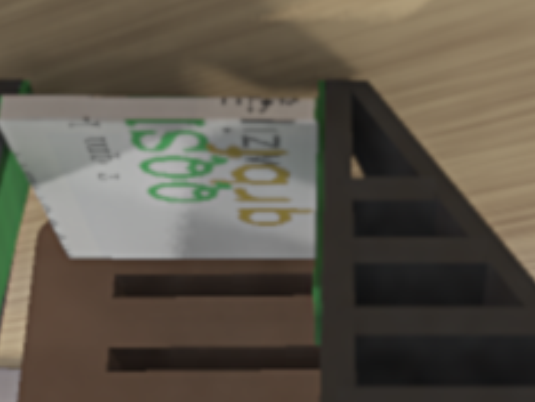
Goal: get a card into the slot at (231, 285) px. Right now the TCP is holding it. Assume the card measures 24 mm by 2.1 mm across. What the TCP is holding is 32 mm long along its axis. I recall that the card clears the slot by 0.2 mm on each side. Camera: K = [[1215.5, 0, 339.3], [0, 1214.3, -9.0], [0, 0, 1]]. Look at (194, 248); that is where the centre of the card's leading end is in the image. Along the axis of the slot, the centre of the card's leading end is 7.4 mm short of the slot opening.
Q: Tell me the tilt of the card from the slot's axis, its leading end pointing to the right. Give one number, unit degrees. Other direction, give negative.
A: -1
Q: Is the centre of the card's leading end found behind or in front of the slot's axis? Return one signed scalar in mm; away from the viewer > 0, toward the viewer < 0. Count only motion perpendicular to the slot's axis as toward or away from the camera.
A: 2.5
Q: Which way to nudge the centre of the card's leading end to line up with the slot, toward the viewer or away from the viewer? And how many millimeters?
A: Toward, 2.5 mm
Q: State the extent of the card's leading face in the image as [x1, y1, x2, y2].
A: [70, 237, 316, 259]
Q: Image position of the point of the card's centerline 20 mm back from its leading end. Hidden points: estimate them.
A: (173, 169)
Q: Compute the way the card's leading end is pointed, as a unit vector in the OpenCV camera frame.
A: [-0.02, 0.51, 0.86]
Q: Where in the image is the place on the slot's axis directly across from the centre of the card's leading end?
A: (225, 263)
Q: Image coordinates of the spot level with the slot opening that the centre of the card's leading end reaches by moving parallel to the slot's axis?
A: (201, 270)
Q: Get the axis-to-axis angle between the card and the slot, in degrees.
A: 1°
